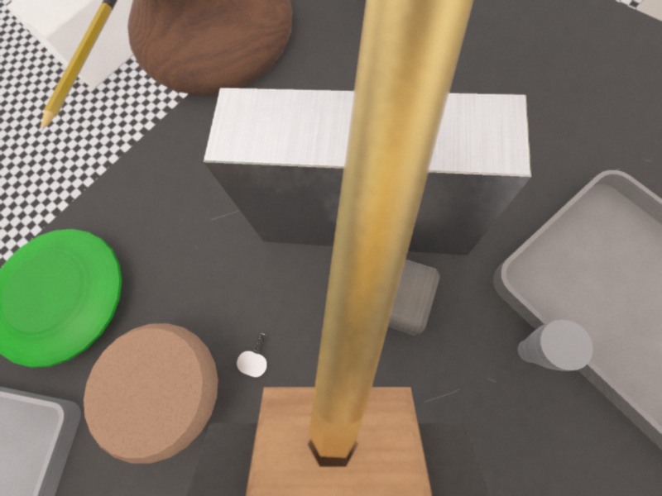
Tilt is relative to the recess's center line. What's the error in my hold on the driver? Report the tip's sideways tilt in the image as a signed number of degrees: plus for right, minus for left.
-6.1°
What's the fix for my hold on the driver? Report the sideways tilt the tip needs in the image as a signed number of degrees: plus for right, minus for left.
6.1°
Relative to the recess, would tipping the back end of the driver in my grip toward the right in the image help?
No
